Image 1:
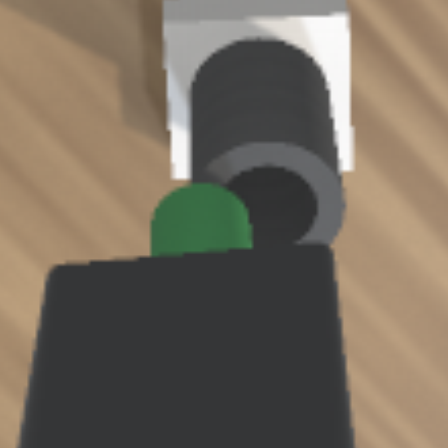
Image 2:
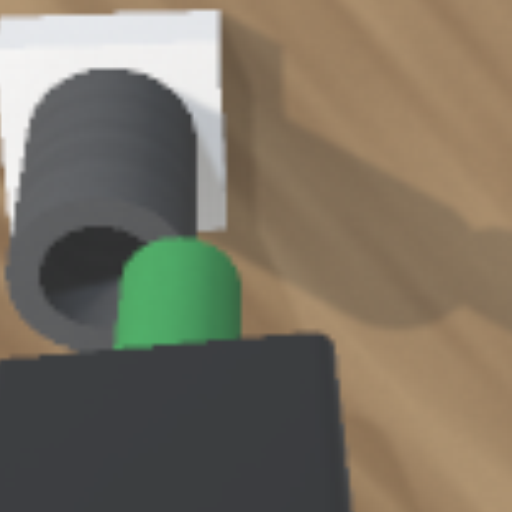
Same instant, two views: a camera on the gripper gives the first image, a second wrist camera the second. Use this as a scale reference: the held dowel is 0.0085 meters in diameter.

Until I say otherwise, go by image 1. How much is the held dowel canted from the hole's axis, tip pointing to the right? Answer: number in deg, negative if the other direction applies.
-2
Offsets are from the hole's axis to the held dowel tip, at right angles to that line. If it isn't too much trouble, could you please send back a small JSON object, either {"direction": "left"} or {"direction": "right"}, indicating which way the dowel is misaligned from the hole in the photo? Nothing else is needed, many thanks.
{"direction": "left"}
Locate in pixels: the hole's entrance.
[267, 208]
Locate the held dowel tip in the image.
[200, 225]
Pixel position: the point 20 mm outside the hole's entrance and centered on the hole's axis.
[279, 383]
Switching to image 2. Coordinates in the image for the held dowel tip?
[181, 285]
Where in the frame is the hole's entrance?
[100, 277]
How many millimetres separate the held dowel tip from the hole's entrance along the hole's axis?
1.5 mm
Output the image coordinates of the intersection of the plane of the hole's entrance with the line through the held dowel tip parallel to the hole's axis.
[181, 271]
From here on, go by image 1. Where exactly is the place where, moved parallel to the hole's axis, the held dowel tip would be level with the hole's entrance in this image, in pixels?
[200, 214]
